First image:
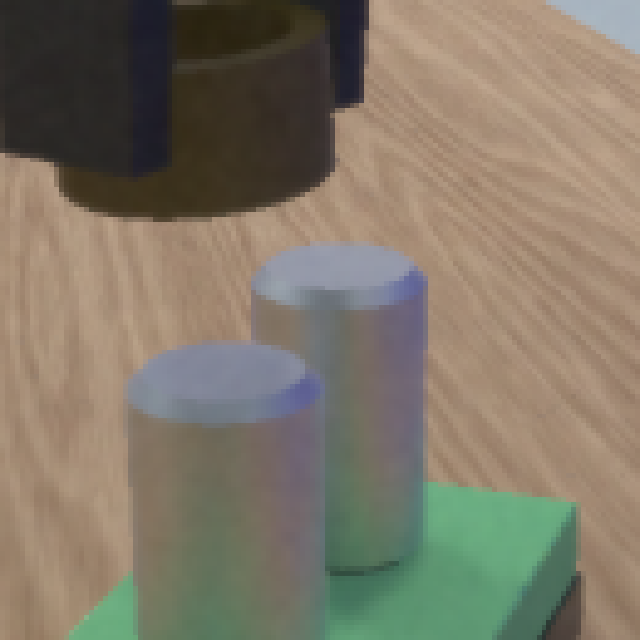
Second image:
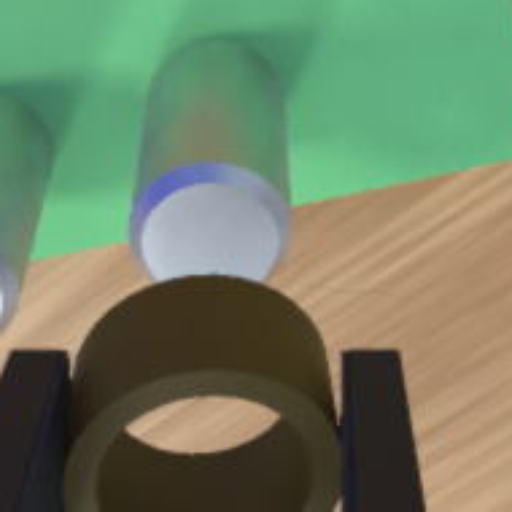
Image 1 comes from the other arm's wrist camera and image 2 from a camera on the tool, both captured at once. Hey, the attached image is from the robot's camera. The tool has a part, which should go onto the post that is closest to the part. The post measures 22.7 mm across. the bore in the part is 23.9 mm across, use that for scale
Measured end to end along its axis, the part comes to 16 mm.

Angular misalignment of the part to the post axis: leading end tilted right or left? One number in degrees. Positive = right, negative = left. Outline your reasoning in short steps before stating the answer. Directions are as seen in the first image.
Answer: Leading end at (197, 173)
10 mm back along its center line: (189, 85)
If it were straight, that would be at (194, 84)
The difference has a component of 5.3 px left
At about 9.23 px/mm, that's 5.3 / 9.23 = 0.6 mm
Its back end leans asin(0.6 / 10) = 3° that way, so its leading end points right
Final answer: 3
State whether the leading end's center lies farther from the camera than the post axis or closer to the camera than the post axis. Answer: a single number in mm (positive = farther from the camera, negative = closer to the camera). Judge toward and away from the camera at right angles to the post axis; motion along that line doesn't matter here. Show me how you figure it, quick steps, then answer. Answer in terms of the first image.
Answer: The first image: leading end at (197, 173), post at (223, 370)
The second image: leading end at (201, 377), post at (210, 242)
Let g be the gap along the axis, d the offset away from the first image's camera, and s the offset to the right in the first image
s ≈ -2.2 mm
In the first image it looks 21.7 mm out along the axis: 0.93 g + 0.36 d = 21.7
In the second image it looks -0.4 mm across the axis (right is positive): -0.78 d - 0.63 s = -0.4
Solving: g = 22.4 mm, d = 2.3 mm
Final answer: 2.3
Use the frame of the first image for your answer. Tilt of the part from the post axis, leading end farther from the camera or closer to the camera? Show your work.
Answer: If it were straight, the part would be seen about 74° from end-on
It's seen about 72° from end-on
Its back end leans 74 - 72 = 2° closer to the camera, so its leading end points farther from the camera
Final answer: Farther
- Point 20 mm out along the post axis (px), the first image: (218, 200)
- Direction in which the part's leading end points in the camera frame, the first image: [0.07, 0.90, 0.43]
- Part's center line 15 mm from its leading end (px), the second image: (205, 475)
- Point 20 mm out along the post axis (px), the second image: (206, 342)
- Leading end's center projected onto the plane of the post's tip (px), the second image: (206, 261)
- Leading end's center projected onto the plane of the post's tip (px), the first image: (203, 363)
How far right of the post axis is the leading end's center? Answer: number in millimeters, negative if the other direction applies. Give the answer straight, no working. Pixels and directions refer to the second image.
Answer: -0.4
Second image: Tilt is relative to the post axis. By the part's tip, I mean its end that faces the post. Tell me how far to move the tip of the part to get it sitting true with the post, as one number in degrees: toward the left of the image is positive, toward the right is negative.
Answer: -3°
